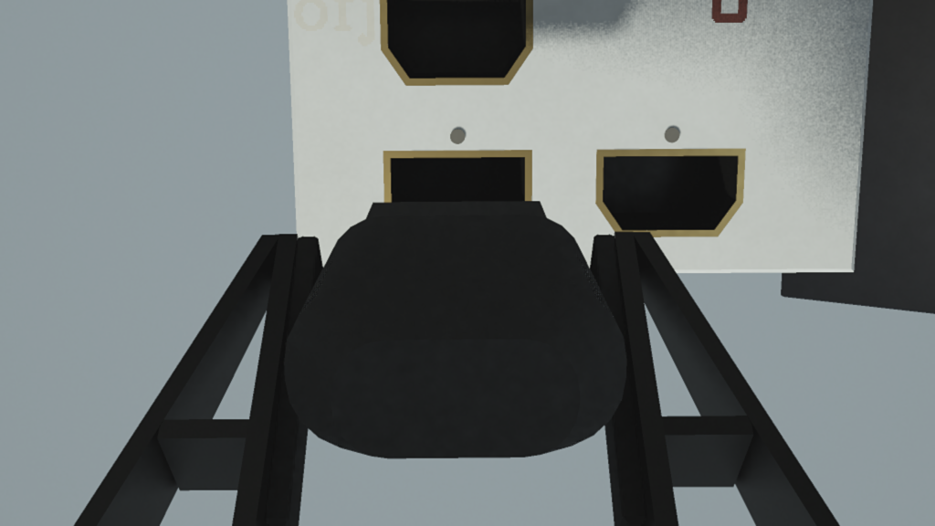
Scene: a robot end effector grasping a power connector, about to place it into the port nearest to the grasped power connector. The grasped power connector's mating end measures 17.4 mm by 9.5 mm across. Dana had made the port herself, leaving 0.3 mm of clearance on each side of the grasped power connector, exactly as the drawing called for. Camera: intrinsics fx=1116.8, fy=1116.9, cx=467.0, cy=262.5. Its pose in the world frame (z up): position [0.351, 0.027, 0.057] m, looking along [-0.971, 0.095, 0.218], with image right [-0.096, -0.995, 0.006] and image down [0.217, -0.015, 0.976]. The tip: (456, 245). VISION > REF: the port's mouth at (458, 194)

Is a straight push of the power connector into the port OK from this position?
Yes. It's lined up and straight, so push it straight in.
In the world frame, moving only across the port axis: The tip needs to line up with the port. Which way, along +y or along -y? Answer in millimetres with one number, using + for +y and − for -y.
0.0
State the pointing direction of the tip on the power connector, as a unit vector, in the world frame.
[-0.99, 0.10, -0.01]
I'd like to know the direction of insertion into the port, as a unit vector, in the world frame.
[-1.00, 0.10, 0.00]
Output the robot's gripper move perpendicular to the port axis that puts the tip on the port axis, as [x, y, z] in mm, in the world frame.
[0.0, 0.0, -0.1]
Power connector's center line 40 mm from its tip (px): (455, 365)
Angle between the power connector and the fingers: 38°
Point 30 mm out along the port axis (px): (456, 238)
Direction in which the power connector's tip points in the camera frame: [-0.01, -0.23, 0.97]
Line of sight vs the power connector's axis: 12°
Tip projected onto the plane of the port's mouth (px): (458, 195)
